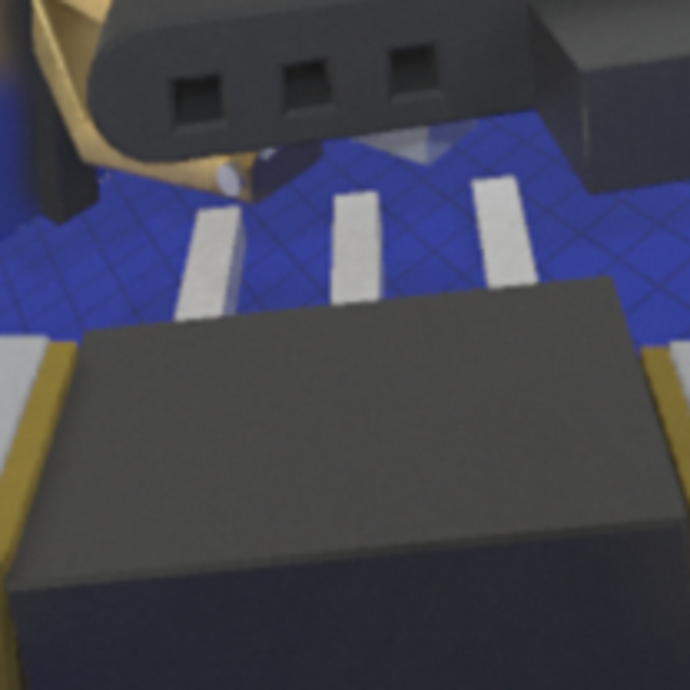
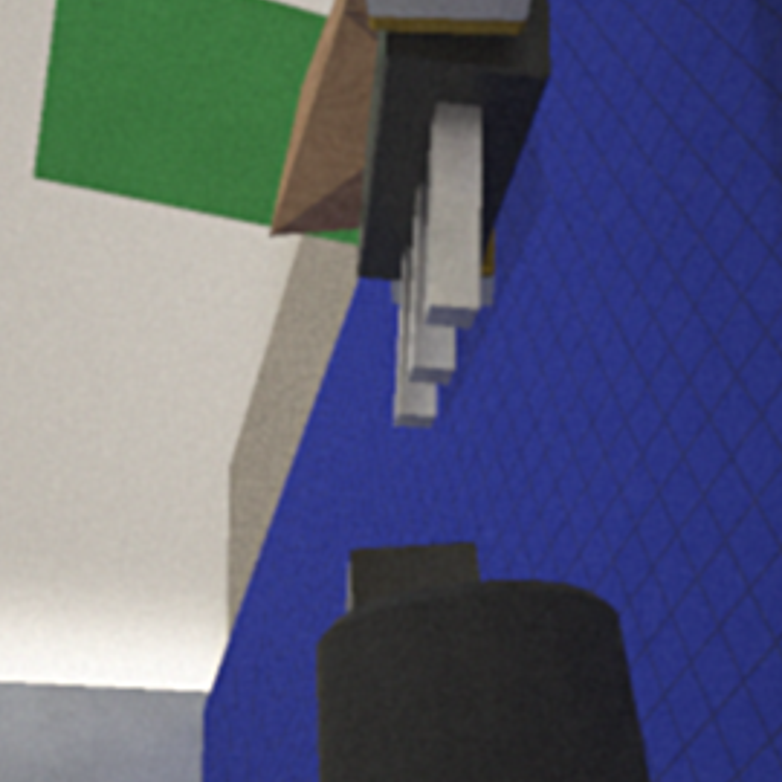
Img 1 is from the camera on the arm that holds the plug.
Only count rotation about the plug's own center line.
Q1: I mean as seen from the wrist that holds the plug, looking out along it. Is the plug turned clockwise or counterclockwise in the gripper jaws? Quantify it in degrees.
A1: 7° counterclockwise

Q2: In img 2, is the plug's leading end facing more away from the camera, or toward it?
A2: Toward

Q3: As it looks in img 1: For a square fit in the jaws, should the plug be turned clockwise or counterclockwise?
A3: Clockwise

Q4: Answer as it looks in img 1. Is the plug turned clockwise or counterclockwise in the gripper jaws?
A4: Counterclockwise

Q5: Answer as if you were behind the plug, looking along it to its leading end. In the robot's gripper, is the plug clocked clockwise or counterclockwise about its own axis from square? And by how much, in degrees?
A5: 7° counterclockwise

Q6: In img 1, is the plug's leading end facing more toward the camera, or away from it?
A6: Away
